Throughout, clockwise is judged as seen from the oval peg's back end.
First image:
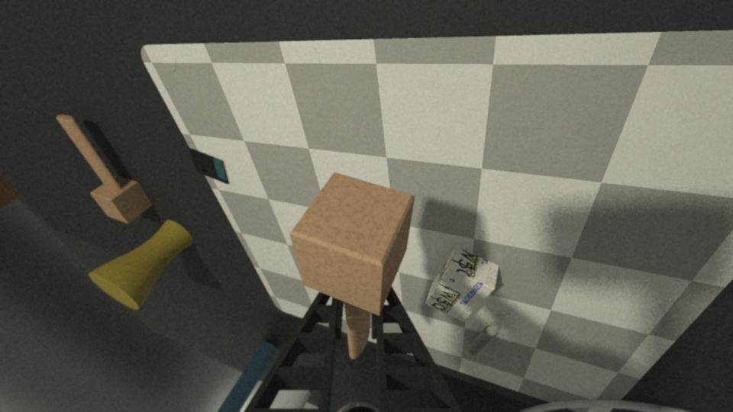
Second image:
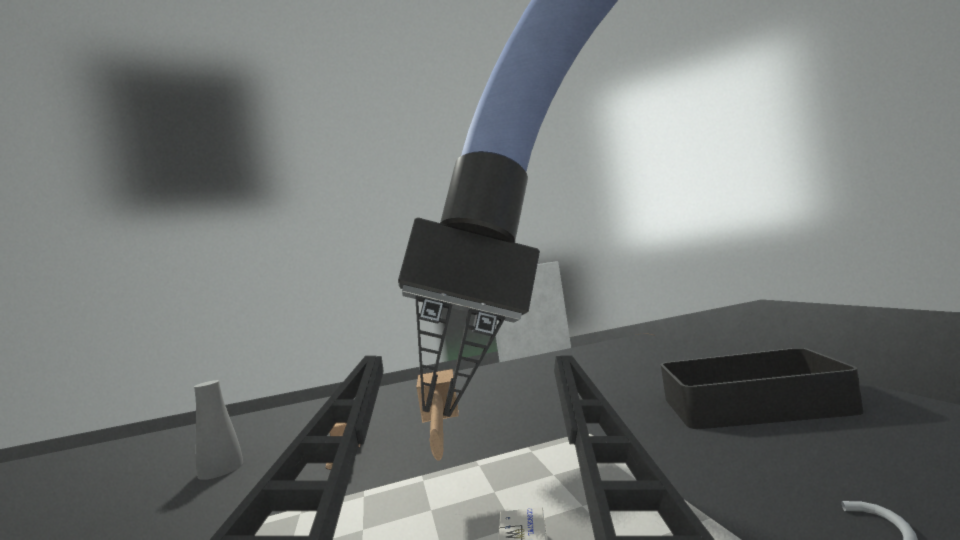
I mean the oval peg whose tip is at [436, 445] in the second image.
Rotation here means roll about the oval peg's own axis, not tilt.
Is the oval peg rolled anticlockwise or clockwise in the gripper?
clockwise
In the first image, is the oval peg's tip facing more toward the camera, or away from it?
away
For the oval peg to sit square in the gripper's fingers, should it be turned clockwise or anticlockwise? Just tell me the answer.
anticlockwise
